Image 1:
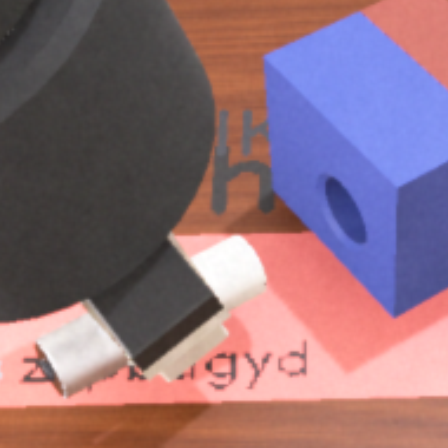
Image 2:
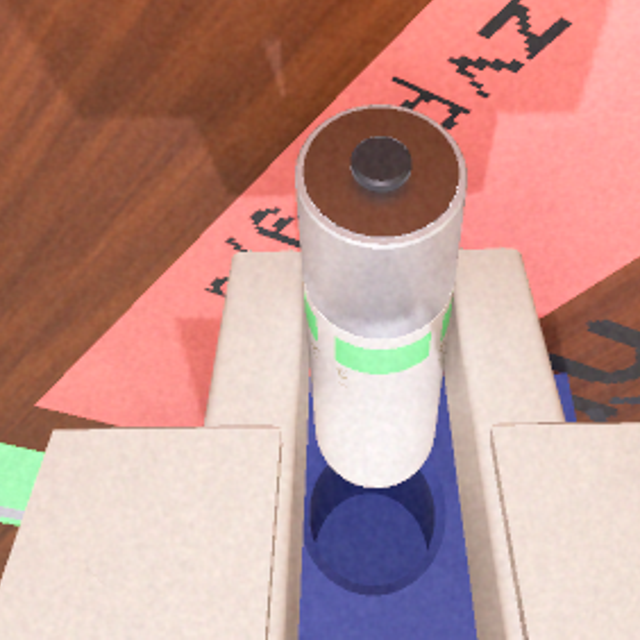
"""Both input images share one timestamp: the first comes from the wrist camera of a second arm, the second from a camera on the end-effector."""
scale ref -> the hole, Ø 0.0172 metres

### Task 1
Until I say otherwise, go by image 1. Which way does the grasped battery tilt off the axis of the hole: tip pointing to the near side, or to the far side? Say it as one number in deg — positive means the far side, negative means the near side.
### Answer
0
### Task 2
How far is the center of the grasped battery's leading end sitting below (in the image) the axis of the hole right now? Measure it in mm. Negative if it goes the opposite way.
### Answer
+0.6
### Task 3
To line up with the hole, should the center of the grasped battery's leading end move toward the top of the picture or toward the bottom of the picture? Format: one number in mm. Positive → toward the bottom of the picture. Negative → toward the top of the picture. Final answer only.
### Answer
-0.6
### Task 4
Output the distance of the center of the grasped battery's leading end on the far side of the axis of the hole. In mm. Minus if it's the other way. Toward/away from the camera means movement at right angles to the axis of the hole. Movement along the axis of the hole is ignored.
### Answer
+1.0
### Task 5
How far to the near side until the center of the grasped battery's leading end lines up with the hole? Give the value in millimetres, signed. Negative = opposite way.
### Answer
+1.0
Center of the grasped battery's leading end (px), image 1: (250, 263)
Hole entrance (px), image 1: (341, 213)
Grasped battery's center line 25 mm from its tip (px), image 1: (152, 315)
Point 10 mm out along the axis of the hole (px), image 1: (305, 232)
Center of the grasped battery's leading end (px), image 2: (375, 422)
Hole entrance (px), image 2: (372, 507)
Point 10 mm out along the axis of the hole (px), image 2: (372, 479)
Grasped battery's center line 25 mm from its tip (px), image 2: (377, 318)
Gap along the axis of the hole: 24.5 mm
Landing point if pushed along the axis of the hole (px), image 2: (373, 497)
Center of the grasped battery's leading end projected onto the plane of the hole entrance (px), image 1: (340, 216)
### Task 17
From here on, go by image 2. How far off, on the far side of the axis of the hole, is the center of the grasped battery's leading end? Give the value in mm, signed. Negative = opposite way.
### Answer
+1.2
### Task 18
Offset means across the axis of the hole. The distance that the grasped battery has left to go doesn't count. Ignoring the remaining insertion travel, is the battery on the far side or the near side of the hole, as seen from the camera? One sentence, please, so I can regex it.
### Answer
It is on the far side.
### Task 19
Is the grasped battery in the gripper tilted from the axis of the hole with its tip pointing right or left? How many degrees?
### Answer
0 degrees
